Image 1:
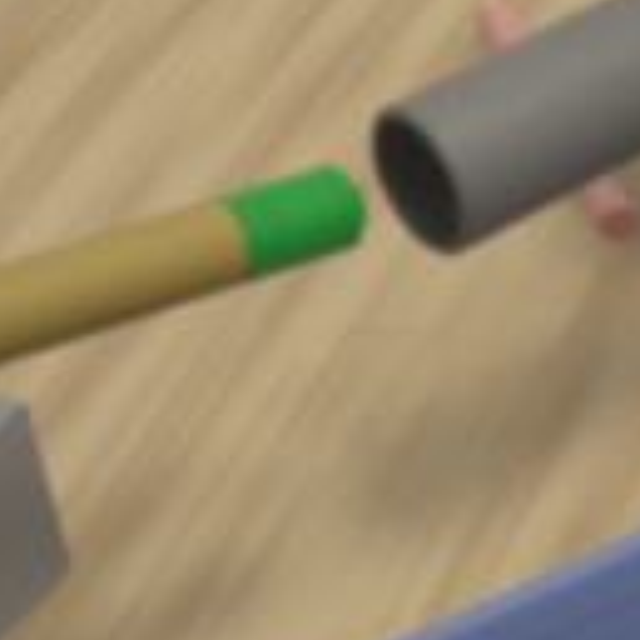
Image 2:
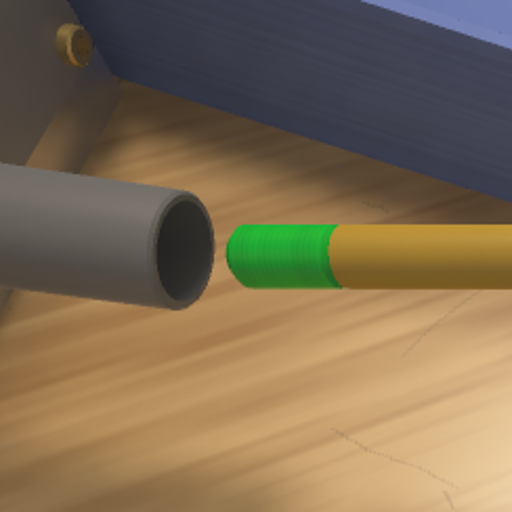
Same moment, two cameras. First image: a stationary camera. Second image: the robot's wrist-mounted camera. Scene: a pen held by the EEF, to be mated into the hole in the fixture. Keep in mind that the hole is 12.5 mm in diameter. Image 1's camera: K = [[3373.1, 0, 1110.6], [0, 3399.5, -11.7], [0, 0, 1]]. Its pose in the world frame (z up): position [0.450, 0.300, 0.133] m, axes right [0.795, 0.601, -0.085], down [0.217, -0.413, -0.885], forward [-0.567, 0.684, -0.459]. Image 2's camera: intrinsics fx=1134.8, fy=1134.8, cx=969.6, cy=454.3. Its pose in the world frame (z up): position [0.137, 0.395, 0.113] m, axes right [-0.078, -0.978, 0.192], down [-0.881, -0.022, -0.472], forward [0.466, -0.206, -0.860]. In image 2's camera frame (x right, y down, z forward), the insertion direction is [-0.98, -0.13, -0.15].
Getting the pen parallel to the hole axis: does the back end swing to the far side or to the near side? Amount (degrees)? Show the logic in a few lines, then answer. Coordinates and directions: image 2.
If it were straight, the pen would be seen about 65° from end-on
It's seen about 58° from end-on
Its back end leans 65 - 58 = 7° to the near side, so its leading end points to the far side
Answer: 7° to the far side

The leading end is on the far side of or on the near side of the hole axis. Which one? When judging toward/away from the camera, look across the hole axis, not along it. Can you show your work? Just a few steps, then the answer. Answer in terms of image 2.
Image 2: leading end at (241, 256), hole at (185, 251)
Image 1: leading end at (346, 203), hole at (416, 183)
Let g be the gap along the axis, d the offset away from image 2's camera, and s the offset downward in image 2
s ≈ -0.3 mm
In image 2 it looks 5.7 mm out along the axis: 0.89 g + 0.45 d = 5.7
In image 1 it looks -1.2 mm across the axis (down is positive): 1.0 d + 0.03 s = -1.2
Solving: g = 7.0 mm, d = -1.2 mm
Answer: near side
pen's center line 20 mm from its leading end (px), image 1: (149, 266)
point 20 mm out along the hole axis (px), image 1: (227, 281)
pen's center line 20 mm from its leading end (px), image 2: (402, 256)
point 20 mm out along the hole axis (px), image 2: (355, 275)
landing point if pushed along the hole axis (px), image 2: (179, 248)
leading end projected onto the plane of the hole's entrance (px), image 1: (411, 170)

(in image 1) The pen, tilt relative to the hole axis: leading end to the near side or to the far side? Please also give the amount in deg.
8° to the far side

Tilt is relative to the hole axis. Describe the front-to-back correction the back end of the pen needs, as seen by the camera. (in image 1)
Leaning away from the camera

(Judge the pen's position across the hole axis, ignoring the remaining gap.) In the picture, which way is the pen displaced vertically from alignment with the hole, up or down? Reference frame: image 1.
Up

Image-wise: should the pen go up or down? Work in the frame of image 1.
Down
